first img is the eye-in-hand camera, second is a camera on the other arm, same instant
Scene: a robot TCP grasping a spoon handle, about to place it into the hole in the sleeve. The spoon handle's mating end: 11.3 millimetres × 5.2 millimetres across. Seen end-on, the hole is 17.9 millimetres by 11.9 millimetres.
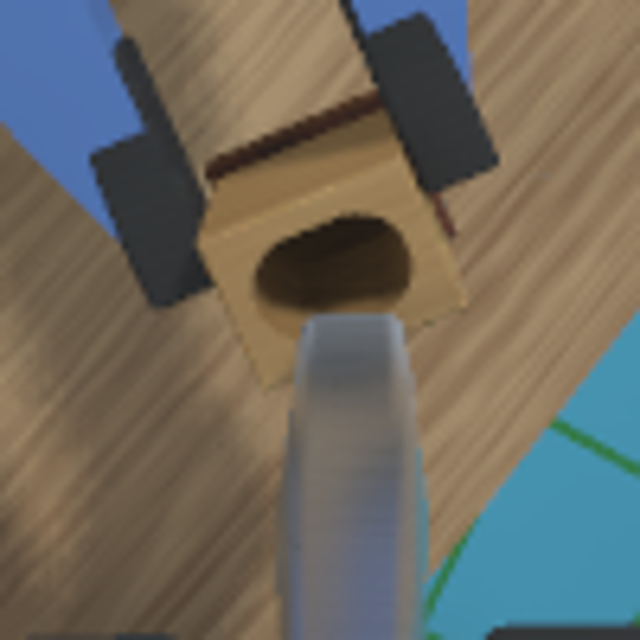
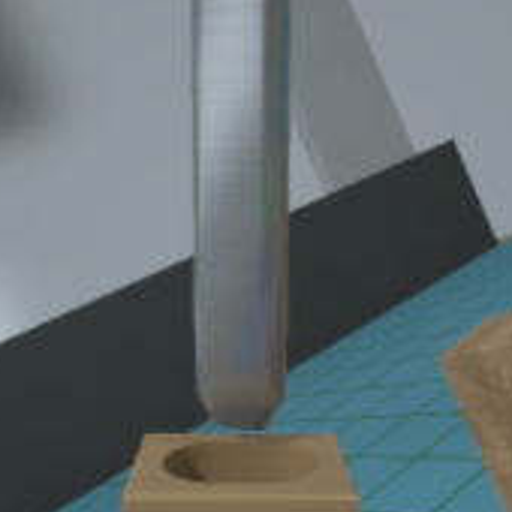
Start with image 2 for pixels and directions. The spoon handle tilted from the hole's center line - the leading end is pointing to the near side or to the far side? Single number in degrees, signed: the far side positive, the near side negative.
3
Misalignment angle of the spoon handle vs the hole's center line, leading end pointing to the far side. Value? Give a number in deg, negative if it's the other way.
3
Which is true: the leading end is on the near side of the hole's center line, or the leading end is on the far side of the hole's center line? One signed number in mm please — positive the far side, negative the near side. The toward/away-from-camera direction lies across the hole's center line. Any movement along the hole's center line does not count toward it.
5.4
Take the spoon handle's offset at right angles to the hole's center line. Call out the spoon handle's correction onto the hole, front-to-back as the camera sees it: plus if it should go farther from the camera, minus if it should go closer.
-5.4 mm
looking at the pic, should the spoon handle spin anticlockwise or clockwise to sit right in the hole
anticlockwise
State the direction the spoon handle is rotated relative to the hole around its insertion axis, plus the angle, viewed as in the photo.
clockwise, 22°
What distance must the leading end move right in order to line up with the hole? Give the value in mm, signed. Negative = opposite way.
0.1
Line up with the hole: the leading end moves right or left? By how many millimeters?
right, 0.1 mm
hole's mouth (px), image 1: (332, 277)
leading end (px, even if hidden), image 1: (352, 328)
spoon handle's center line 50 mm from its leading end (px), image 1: (352, 488)
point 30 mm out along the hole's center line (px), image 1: (333, 362)
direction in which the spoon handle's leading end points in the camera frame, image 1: [0.02, -0.08, 1.00]
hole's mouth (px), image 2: (240, 461)
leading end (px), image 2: (240, 424)
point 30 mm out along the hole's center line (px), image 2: (240, 197)
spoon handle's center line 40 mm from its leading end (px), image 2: (240, 81)
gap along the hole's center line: 2.5 mm
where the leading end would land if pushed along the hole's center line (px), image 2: (240, 443)
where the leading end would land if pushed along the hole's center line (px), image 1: (352, 321)
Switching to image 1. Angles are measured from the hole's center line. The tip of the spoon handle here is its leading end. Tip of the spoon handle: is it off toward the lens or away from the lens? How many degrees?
Away from the lens, 2°
